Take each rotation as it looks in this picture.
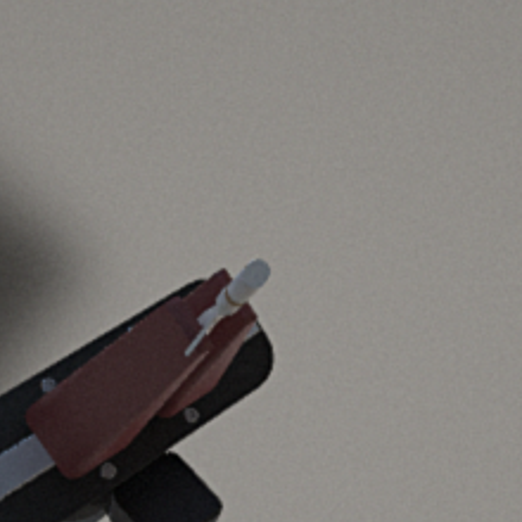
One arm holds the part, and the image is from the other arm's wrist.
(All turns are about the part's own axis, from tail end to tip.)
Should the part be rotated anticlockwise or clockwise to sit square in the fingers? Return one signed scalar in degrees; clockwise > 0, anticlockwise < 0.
18
